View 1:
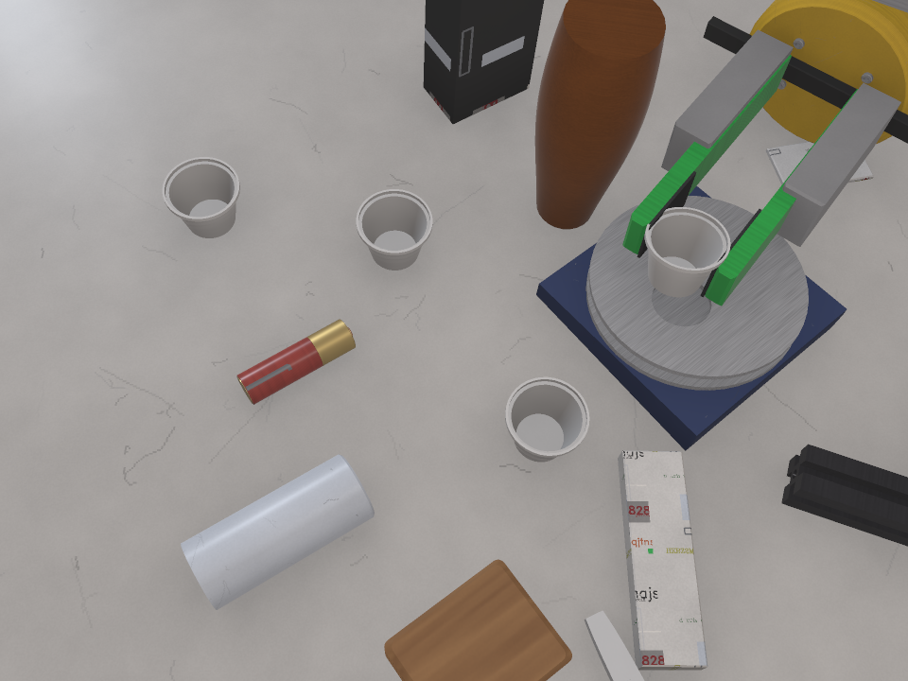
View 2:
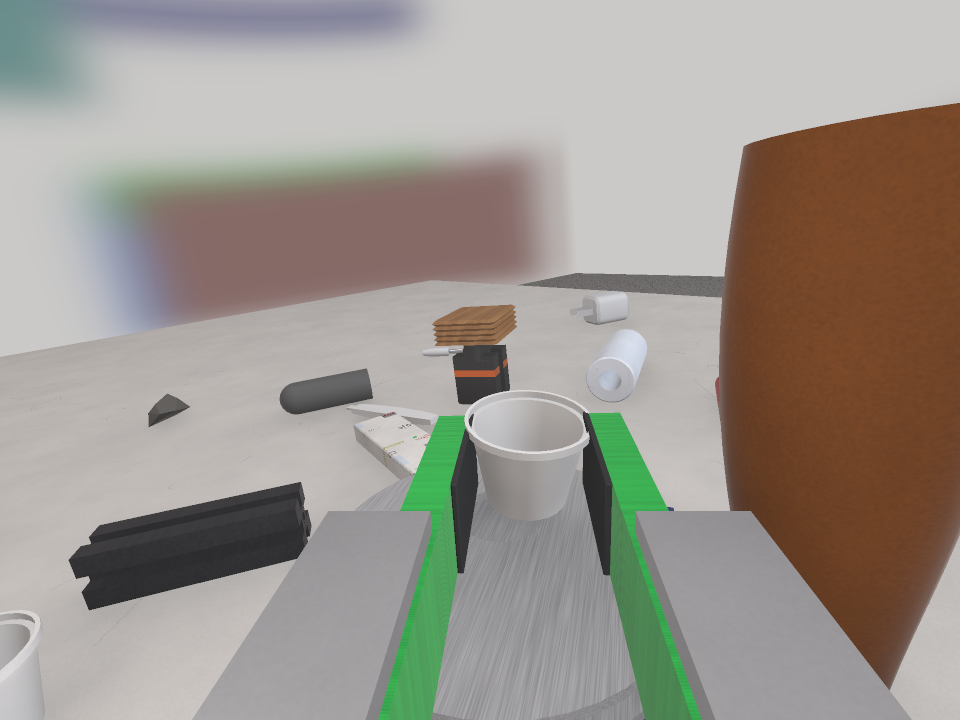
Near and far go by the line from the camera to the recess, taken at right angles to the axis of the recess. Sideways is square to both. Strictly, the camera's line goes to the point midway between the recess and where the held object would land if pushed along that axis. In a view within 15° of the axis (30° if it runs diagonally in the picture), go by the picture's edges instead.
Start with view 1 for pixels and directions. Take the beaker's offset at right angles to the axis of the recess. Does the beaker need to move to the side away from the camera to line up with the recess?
No

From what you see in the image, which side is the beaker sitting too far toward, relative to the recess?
The left

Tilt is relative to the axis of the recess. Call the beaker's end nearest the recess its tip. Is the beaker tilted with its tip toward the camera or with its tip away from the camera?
It's tilted 5° with its tip toward the camera.

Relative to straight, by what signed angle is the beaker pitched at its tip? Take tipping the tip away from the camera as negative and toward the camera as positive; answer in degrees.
+5°

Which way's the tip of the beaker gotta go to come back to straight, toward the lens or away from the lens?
Away
